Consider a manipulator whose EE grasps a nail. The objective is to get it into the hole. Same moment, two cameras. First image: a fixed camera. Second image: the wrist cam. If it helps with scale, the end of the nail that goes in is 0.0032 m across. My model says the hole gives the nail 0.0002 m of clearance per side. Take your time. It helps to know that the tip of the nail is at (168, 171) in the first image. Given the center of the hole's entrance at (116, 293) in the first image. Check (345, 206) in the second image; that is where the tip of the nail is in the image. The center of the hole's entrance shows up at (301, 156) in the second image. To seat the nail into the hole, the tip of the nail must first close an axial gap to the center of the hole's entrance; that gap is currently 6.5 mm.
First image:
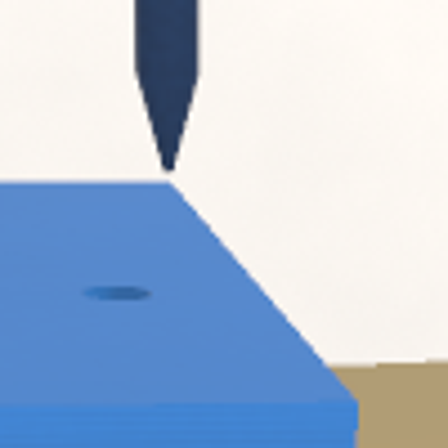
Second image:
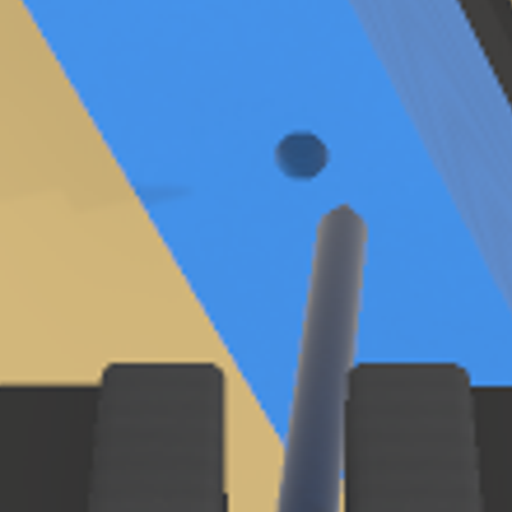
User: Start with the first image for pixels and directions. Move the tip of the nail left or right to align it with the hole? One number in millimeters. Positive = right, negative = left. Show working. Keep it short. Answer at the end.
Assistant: Leading end at (168, 171), hole at (116, 293)
Gap along the axis ≈ 6.5 mm
Pushed straight in, it lands at (167, 299)
Its miss has a component of 51.2 px right
Scale that way ≈ 19.83 px/mm
Offset = 51.2 / 19.83 = 2.6 mm
So: -2.6
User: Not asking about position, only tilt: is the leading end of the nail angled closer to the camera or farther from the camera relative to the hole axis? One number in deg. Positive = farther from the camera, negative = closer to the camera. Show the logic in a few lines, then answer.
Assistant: If it were straight, the nail would be seen about 80° from end-on
It's seen about 89° from end-on
Its rear end leans 89 - 80 = 9° farther from the camera, so its leading end points closer to the camera
So: -9
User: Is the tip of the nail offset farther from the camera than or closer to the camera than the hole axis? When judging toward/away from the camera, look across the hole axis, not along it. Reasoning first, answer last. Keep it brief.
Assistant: The first image: leading end at (168, 171), hole at (116, 293)
The second image: leading end at (345, 206), hole at (301, 156)
Let g be the gap along the axis, d the offset away from the first image's camera, and s the offset to the right in the first image
s ≈ 2.6 mm
In the first image it looks 6.1 mm out along the axis: 0.98 g + 0.2 d = 6.1
In the second image it looks 3.3 mm out along the axis: 0.45 g - 0.85 d - 0.26 s = 3.3
Solving: g = 6.5 mm, d = -1.2 mm
So: closer
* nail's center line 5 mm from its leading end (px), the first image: (167, 69)
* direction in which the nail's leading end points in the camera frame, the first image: [-0.02, 0.97, 0.23]
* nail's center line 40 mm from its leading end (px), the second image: (313, 462)
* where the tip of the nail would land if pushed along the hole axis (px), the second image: (343, 160)
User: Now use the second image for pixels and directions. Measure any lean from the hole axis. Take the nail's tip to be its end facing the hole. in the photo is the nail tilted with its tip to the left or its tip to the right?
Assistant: right
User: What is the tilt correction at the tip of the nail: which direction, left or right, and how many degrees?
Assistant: Left, 3°
